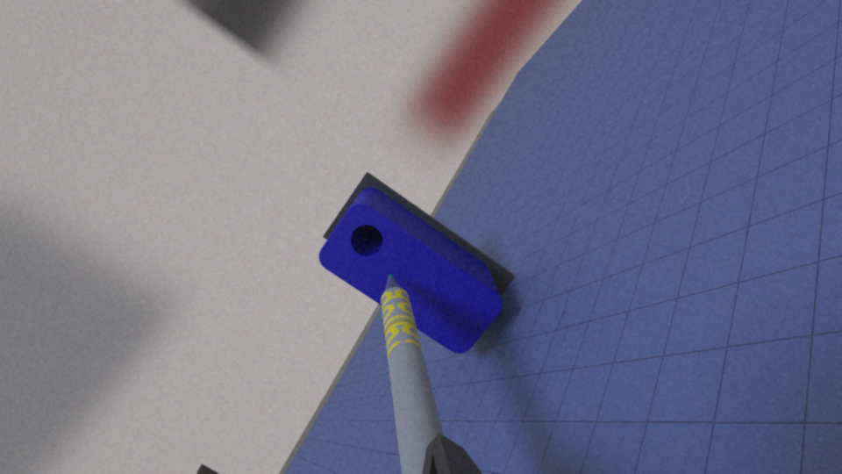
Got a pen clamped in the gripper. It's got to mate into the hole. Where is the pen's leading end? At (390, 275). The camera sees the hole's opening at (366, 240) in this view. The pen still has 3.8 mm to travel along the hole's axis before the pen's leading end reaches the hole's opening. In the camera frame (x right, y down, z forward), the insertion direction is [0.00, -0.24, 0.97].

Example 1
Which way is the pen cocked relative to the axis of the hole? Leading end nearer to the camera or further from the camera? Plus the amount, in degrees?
nearer, 1°
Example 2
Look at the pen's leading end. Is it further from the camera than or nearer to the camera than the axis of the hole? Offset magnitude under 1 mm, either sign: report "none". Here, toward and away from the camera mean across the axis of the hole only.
further
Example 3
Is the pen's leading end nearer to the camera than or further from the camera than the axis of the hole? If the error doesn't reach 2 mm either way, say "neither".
further
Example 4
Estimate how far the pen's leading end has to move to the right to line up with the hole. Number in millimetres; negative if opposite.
-11.5
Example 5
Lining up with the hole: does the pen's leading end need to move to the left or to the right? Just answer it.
left
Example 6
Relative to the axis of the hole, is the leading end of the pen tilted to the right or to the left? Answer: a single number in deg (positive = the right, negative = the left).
-8
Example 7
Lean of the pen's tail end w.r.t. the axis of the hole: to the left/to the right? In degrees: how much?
right, 8°
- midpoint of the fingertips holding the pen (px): (424, 472)
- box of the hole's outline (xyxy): [350, 224, 382, 256]
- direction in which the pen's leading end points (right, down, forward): [-0.13, -0.30, 0.95]
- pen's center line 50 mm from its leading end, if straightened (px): (378, 337)
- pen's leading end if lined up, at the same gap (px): (365, 243)
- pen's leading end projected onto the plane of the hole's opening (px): (391, 271)
